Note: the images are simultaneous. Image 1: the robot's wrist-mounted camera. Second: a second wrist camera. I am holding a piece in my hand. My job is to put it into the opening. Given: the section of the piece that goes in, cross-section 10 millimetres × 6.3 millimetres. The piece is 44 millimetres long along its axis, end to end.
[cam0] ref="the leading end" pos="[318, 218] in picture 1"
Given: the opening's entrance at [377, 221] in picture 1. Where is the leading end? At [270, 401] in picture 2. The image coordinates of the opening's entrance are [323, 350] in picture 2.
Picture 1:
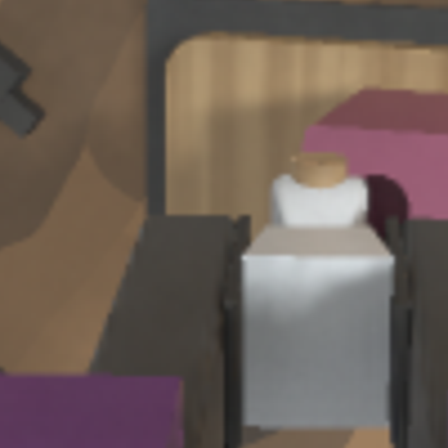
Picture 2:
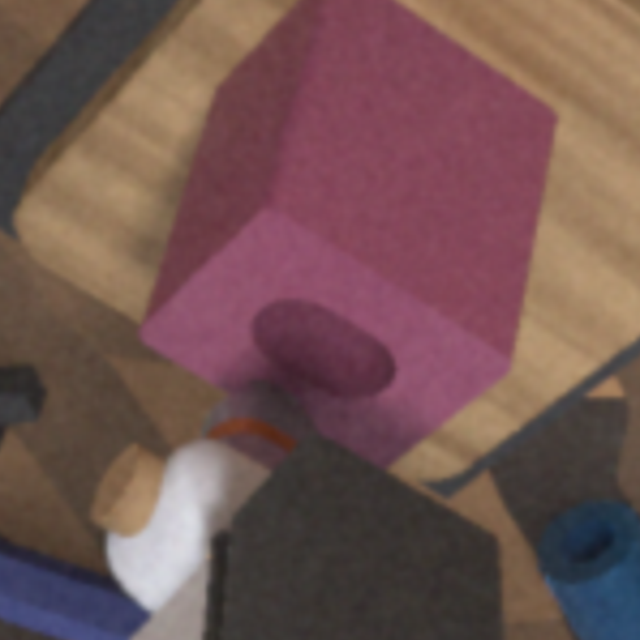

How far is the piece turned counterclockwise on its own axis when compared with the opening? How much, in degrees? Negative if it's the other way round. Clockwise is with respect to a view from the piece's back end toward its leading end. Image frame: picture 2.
0
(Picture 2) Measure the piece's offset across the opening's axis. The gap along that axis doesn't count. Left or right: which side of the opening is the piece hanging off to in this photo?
left
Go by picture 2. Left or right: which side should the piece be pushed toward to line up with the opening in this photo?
right
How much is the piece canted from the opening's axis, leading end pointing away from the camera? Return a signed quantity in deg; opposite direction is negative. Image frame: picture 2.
13
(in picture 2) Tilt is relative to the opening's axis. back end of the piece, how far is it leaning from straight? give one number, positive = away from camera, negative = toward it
-13°
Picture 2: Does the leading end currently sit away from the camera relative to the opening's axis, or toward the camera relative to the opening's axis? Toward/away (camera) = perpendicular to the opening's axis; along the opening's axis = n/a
away
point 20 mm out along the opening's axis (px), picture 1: [336, 267]
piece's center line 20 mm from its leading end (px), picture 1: [317, 268]
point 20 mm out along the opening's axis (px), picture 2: [270, 561]
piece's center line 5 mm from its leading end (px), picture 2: [267, 442]
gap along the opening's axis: 0.5 mm
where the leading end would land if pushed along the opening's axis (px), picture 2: [271, 396]
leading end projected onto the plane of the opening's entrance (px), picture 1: [319, 217]
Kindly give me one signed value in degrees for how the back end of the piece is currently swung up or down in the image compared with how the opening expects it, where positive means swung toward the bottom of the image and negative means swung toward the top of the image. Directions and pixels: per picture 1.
+2°
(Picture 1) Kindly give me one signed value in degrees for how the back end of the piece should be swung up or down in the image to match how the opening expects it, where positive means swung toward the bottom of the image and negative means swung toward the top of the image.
-2°
